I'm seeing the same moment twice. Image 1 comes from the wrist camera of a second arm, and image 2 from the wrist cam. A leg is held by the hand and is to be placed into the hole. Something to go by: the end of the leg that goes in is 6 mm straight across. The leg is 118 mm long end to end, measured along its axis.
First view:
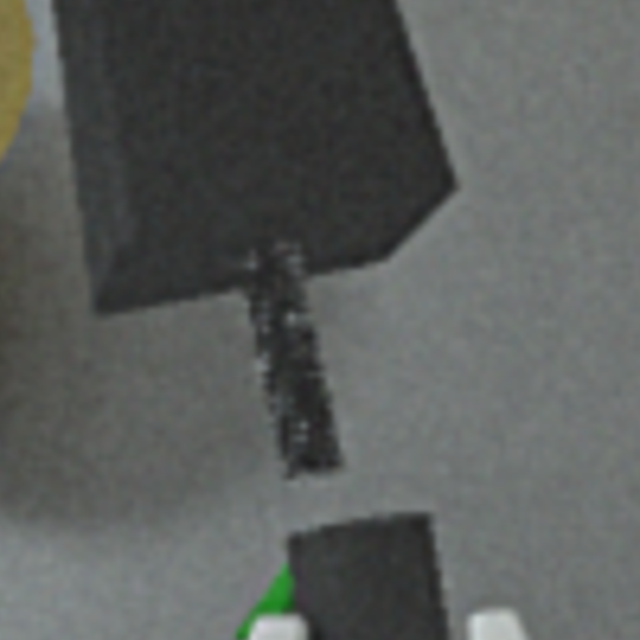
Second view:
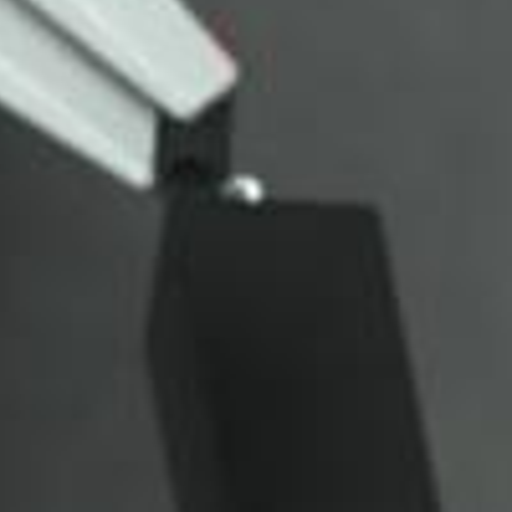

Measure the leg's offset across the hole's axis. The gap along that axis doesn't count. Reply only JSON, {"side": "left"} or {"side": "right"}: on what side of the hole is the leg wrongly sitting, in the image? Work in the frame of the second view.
{"side": "right"}

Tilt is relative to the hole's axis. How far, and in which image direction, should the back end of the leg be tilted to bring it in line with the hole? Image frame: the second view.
8° to the left

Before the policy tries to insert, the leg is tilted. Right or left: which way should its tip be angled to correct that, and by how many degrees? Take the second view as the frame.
Right, 8 degrees
